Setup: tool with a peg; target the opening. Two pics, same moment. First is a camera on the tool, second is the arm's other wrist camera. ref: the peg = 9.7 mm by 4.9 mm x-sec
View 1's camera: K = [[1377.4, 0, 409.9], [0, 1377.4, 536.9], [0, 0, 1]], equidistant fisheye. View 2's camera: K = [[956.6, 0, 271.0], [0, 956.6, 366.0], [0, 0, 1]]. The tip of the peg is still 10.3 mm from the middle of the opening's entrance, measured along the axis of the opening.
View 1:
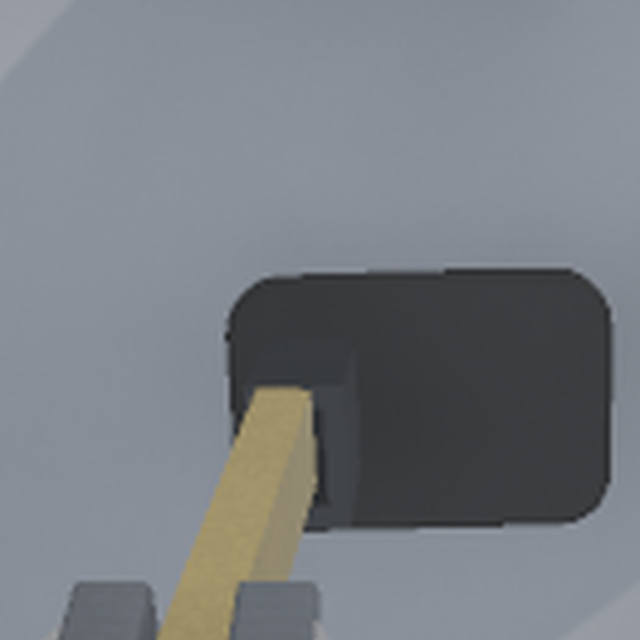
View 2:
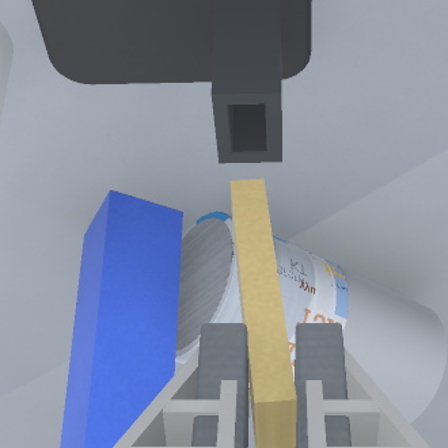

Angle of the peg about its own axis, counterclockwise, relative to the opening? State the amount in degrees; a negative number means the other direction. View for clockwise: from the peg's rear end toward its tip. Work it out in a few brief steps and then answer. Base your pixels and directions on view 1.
Across its tip, its midline runs from (260, 435) to (313, 437)
Matched to the opening, that would run from (260, 436) to (313, 436)
So it's rolled about 2° clockwise
=> -2
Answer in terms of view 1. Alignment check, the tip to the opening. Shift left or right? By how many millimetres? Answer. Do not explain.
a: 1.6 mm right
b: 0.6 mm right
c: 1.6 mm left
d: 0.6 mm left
a
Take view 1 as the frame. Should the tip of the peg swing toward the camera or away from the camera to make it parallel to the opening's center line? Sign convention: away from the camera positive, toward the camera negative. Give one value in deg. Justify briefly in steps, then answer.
If it were straight, the peg would be seen about 16° from end-on
It's seen about 32° from end-on
Its rear end leans 32 - 16 = 16° away from the camera, so its tip points toward the camera
=> +16
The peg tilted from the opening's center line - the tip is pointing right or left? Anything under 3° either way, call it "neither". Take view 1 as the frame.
neither
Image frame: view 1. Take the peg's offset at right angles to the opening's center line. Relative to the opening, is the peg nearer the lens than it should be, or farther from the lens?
Nearer
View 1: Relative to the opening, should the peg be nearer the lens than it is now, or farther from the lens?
Farther
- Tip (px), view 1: (287, 436)
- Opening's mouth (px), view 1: (297, 459)
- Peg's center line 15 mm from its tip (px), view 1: (255, 527)
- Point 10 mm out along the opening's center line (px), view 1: (288, 490)
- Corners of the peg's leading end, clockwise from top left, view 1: (256, 388), (310, 389), (316, 482), (264, 480)
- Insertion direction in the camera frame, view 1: [0.01, -0.34, 0.94]
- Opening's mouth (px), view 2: (248, 129)
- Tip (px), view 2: (248, 206)
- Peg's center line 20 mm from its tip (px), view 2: (259, 297)
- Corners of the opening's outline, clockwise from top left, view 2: (228, 105), (265, 105), (267, 152), (232, 153)
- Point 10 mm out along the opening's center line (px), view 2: (247, 182)
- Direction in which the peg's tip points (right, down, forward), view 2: [-0.09, -0.73, 0.68]
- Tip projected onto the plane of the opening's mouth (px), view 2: (248, 153)
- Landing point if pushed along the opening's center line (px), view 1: (296, 408)
